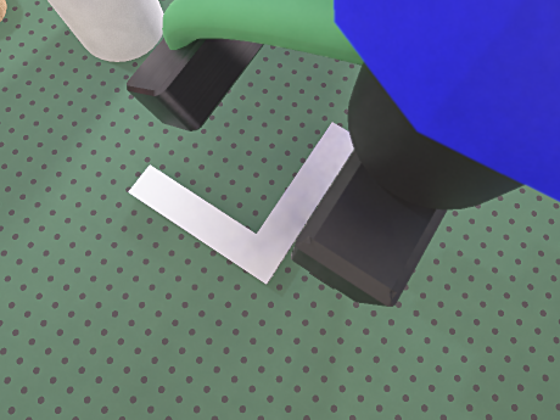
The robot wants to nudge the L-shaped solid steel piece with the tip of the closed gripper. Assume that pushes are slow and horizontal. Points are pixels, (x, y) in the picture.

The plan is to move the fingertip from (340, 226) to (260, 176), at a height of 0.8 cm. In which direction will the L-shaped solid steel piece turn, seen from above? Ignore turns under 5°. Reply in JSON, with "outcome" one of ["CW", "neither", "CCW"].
{"outcome": "CCW"}
